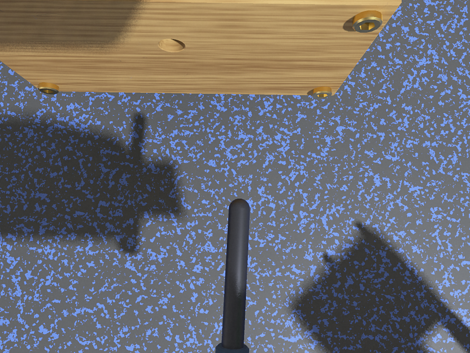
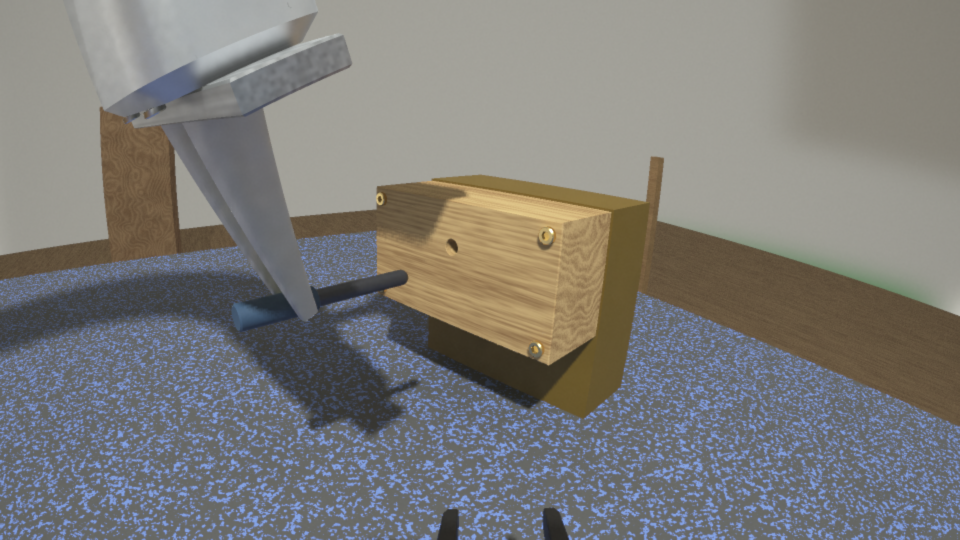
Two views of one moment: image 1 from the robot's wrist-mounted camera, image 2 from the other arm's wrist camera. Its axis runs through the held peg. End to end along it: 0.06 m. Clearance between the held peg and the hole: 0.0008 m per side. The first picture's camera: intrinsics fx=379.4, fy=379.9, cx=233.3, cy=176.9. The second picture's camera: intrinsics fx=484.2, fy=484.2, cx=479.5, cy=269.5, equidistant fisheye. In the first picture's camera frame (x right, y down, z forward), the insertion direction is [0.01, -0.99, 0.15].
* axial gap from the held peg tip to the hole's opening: 40.4 mm
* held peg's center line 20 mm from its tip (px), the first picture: (235, 281)
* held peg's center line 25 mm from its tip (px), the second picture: (342, 291)
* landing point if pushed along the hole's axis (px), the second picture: (485, 255)
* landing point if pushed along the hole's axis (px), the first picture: (241, 45)
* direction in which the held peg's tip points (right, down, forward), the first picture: [0.05, -0.99, 0.15]
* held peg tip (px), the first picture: (239, 198)
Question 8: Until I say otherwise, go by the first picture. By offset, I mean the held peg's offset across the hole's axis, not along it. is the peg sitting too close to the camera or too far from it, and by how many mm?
too close to the camera, 2.1 mm
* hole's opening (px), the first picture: (171, 45)
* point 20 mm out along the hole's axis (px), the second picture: (415, 255)
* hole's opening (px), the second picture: (451, 247)
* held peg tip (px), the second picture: (406, 276)
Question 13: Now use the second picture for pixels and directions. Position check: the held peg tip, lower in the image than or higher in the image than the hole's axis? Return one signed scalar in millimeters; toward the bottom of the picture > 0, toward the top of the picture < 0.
6.4
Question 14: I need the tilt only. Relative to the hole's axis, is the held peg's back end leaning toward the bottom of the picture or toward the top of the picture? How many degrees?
1° up
